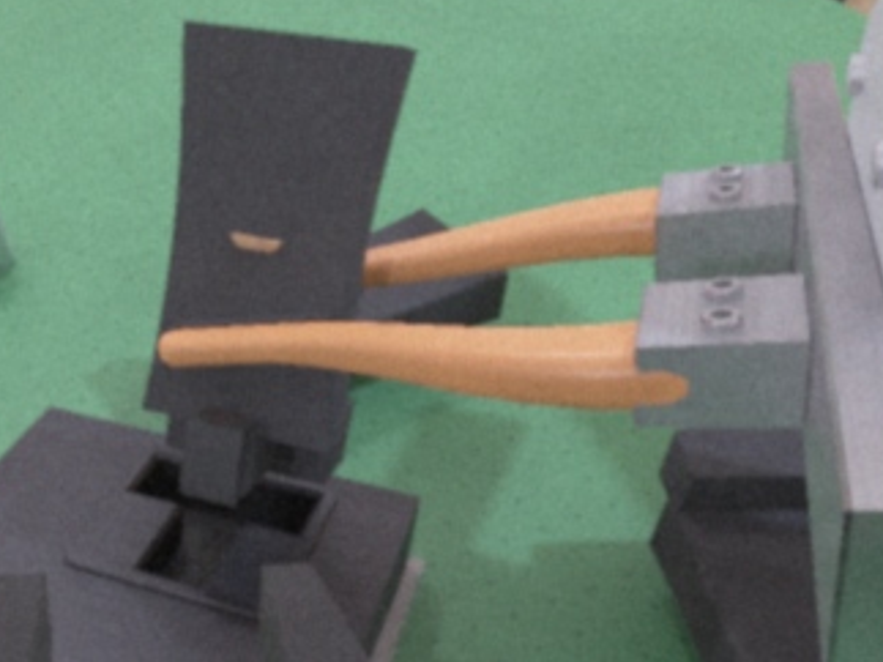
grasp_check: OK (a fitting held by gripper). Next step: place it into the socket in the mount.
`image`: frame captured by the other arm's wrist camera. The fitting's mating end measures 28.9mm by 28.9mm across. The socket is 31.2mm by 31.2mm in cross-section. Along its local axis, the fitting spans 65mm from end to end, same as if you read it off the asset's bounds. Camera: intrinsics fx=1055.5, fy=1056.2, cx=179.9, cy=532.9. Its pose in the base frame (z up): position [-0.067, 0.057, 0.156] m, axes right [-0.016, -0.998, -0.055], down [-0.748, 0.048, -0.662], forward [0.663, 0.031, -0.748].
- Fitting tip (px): (235, 473)
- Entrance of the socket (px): (205, 521)
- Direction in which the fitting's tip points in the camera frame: [-0.12, 0.91, 0.41]
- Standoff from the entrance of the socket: 0.0112 m
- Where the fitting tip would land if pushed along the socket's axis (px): (232, 527)
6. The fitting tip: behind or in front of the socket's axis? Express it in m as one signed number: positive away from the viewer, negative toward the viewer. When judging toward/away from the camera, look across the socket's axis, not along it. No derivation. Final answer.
-0.0013
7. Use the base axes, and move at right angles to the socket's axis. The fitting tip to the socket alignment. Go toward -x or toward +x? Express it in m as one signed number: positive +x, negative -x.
0.0016
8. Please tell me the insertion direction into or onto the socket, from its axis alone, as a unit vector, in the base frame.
[-0.17, 0.07, -0.98]
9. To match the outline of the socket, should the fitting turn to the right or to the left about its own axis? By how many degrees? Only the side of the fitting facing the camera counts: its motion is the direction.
0°
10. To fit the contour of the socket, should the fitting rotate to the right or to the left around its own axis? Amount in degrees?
0°
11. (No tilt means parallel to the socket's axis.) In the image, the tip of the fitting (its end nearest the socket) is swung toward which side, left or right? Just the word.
left
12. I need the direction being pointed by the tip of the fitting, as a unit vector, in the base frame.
[-0.41, 0.17, -0.90]
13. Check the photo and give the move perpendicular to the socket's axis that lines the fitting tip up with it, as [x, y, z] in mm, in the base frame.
[1.6, 4.5, 0.1]
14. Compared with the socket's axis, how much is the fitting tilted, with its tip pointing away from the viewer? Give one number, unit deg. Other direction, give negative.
-15
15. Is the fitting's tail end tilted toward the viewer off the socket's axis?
No
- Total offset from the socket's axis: 0.0048 m
